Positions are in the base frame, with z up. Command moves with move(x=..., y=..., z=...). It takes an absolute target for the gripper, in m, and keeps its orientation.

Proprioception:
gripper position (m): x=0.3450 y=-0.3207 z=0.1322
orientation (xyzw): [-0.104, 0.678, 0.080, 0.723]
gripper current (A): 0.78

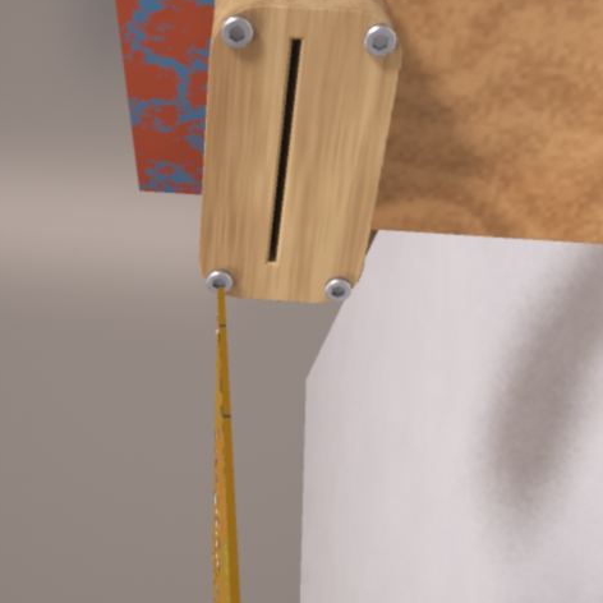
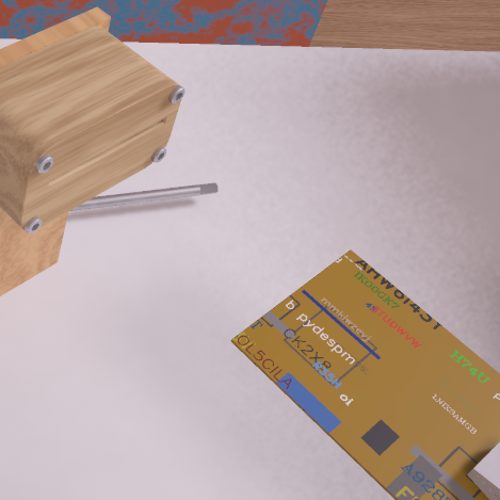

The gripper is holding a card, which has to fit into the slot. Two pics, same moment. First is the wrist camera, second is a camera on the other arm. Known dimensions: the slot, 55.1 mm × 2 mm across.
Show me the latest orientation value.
[-0.104, 0.678, 0.080, 0.723]

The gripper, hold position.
move(x=0.3450, y=-0.3207, z=0.1322)
